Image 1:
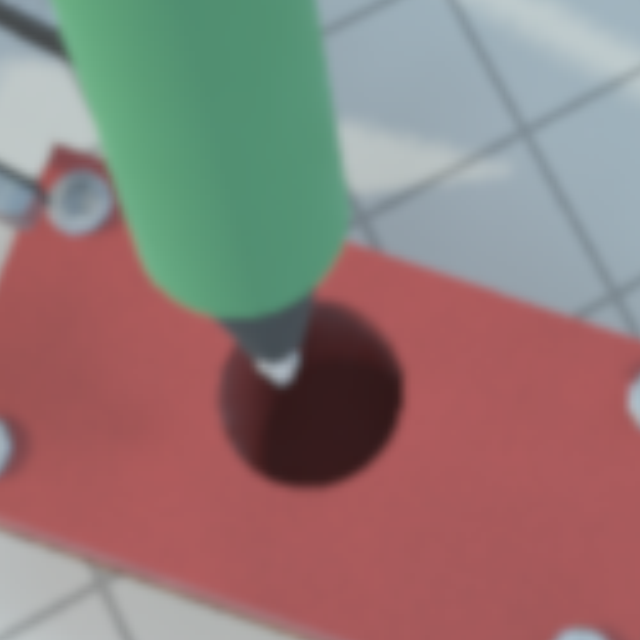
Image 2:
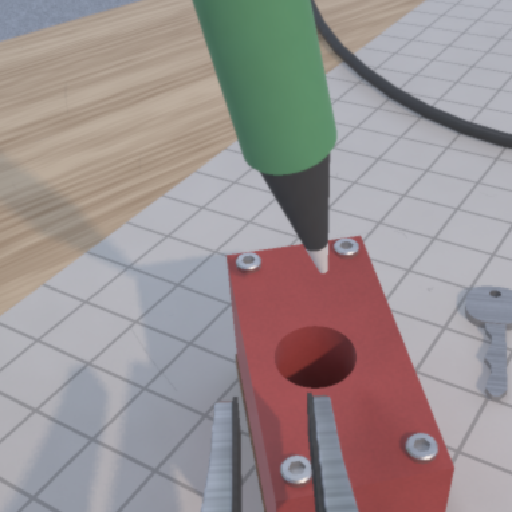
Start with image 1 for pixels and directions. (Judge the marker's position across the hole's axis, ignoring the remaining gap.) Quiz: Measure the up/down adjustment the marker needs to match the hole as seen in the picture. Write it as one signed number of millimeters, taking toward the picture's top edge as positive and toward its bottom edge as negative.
+2.1 mm

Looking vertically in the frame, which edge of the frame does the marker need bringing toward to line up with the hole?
The top edge

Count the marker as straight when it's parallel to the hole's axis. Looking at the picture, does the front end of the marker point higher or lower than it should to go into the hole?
lower
